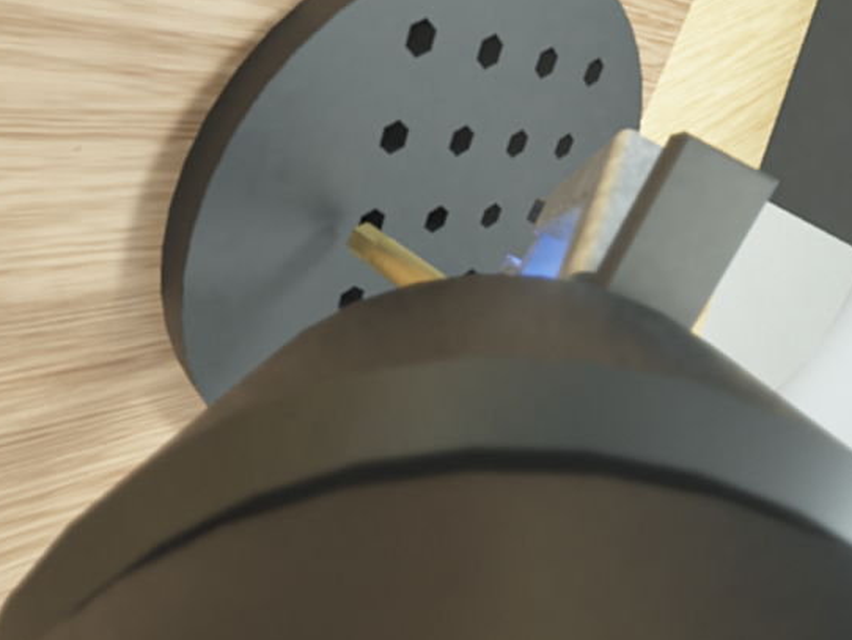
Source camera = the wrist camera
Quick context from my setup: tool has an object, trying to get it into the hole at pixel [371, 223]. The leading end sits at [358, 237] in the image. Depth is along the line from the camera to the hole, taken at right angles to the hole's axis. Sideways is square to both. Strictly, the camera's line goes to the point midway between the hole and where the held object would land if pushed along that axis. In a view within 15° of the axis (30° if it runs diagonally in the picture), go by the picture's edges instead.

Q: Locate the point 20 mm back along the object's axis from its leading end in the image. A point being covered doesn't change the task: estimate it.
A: [407, 272]

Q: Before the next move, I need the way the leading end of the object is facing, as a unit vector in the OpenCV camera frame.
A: [-0.75, -0.52, 0.42]

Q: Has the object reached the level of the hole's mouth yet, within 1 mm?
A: no

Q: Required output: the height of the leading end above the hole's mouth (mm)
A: 7.3 mm

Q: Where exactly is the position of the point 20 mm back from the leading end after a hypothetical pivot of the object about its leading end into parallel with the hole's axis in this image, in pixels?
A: [400, 274]

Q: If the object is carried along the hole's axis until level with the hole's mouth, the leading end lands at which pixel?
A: [344, 224]

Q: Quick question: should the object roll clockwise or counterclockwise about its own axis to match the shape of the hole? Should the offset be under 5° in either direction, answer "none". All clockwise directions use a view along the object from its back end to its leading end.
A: counterclockwise

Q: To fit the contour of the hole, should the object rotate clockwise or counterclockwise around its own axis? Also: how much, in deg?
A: counterclockwise, 18°

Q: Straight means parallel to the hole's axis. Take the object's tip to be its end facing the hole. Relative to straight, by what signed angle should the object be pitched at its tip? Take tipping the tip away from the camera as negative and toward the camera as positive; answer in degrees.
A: -6°

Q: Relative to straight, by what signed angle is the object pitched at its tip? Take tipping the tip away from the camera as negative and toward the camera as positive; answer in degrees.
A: +6°

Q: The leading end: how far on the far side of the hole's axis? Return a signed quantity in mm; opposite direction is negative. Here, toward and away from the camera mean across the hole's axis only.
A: -8.0
